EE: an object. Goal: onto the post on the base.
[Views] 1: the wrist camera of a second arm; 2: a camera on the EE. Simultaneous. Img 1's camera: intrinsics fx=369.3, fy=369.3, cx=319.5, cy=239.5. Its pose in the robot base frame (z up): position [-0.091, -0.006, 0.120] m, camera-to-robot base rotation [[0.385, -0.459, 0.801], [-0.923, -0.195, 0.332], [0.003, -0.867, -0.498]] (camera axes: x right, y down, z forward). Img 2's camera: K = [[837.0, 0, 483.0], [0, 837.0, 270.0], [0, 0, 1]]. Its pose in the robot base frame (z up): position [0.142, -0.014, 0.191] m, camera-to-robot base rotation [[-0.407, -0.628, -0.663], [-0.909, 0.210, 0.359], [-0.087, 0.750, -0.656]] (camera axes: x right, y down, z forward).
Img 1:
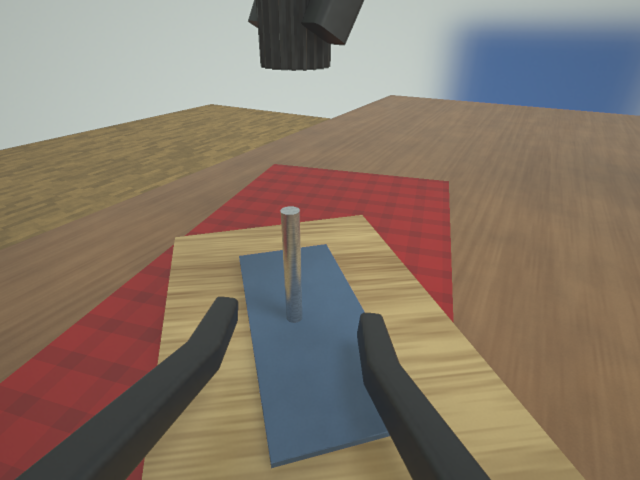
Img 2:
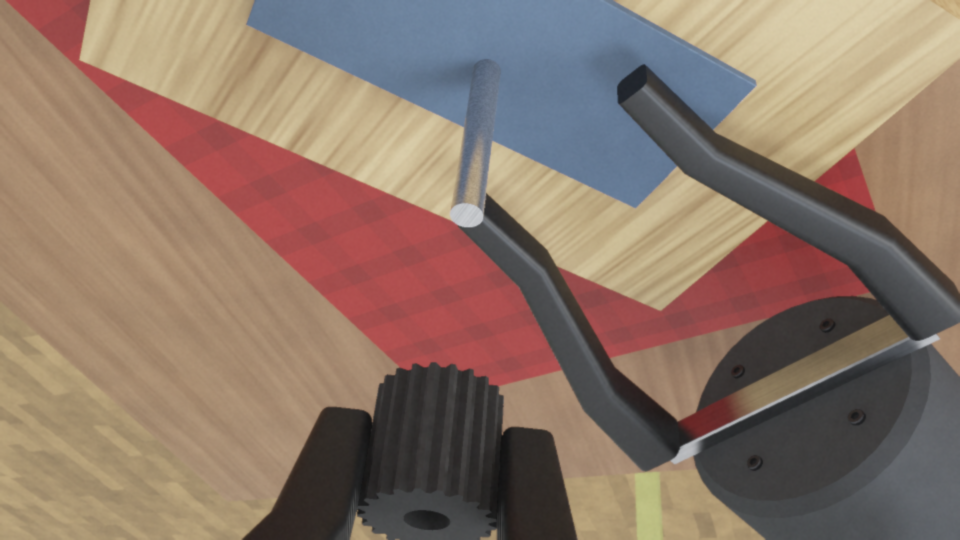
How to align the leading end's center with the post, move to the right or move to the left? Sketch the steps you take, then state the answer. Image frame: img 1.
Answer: Leading end at [295, 66], post at [290, 210]
Gap along the axis ≈ 51.3 mm
Pushed straight on, it lands at [299, 207]
Its miss has a component of 9.4 px to the right
Scale that way ≈ 2.53 px/mm
Offset = 9.4 / 2.53 = 3.7 mm
Final answer: left

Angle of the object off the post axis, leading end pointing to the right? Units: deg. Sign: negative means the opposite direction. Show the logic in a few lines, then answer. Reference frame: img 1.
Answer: Leading end at [295, 66]
10 mm back along its center line: [294, 31]
If it were straight, that would be at [294, 31]
The difference has a component of 0.1 px to the right
At about 3.16 px/mm, that's 0.1 / 3.16 = 0.0 mm
Its back end leans asin(0.0 / 10) = 0° that way
Final answer: 0

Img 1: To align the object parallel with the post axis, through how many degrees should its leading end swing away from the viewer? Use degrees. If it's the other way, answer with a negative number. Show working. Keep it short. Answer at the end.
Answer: If it were straight, the object would be seen about 85° from end-on
It's seen about 84° from end-on
Its back end leans 85 - 84 = 1° toward the viewer, so its leading end points away from the viewer
Final answer: -1

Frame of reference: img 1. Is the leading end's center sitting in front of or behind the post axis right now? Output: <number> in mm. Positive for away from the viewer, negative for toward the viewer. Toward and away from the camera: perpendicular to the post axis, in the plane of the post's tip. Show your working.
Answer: Img 1: leading end at [295, 66], post at [290, 210]
Img 2: leading end at [440, 397], post at [466, 215]
Let g be the gap along the axis, d the offset away from img 1's camera, and s the offset to the right in img 1
s ≈ 3.7 mm
In img 1 it looks 47.4 mm out along the axis: 0.9 g + 0.43 d - 0.01 s = 47.4
In img 2 it looks 0.0 mm across the axis (right is positive): -0.84 d + 0.54 s = 0.0
Solving: g = 51.6 mm, d = 2.4 mm
Final answer: 2.4
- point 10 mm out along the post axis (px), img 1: [289, 186]
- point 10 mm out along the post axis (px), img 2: [462, 247]
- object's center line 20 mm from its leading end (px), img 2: [429, 501]
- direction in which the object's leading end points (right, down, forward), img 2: [0.07, -0.76, 0.65]
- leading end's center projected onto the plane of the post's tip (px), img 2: [468, 201]
